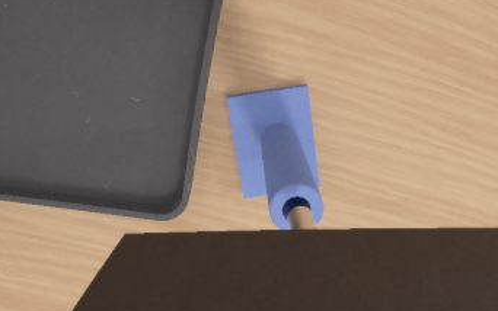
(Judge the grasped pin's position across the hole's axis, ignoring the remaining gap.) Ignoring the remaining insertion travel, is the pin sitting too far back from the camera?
No.
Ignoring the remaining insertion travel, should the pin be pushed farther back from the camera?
Yes.
